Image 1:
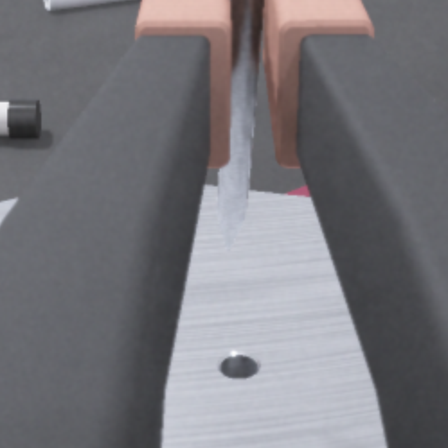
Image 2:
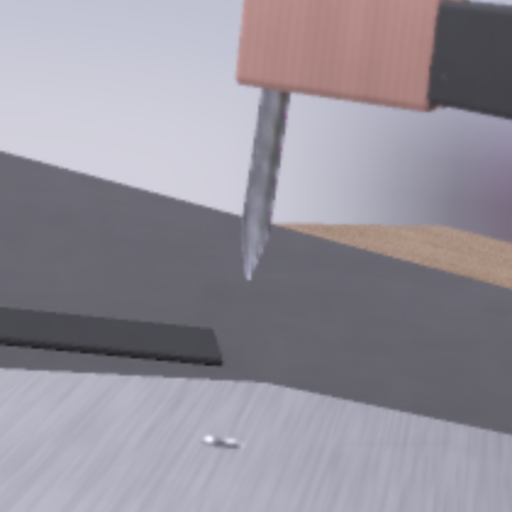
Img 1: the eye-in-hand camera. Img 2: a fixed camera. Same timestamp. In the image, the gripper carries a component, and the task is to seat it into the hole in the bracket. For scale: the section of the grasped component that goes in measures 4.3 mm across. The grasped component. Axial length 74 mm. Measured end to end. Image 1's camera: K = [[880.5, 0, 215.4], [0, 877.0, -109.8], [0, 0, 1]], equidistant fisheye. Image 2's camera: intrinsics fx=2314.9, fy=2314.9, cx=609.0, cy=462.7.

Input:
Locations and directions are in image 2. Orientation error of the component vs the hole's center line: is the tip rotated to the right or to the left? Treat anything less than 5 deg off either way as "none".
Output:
none
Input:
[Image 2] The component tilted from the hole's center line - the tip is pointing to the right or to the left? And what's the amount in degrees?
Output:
left, 2 deg
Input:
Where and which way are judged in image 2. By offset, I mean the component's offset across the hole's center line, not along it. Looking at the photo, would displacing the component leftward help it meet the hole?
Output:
Yes
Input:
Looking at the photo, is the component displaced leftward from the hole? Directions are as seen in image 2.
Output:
No
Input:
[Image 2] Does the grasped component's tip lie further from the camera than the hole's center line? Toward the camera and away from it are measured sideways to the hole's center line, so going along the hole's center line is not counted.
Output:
no
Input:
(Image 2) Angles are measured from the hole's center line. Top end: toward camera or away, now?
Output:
away
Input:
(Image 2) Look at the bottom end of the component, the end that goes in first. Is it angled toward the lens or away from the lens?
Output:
toward
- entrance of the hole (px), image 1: x=238, y=364
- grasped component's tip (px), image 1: x=228, y=249
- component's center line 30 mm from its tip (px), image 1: x=242, y=69
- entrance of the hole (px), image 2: x=221, y=442
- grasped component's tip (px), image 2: x=247, y=279
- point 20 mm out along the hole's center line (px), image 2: x=235, y=313
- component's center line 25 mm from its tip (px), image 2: x=273, y=111
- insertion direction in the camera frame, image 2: [-0.14, 0.97, 0.20]
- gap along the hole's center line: 25.6 mm
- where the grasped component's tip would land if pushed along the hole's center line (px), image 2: x=229, y=446
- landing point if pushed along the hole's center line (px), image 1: x=227, y=371
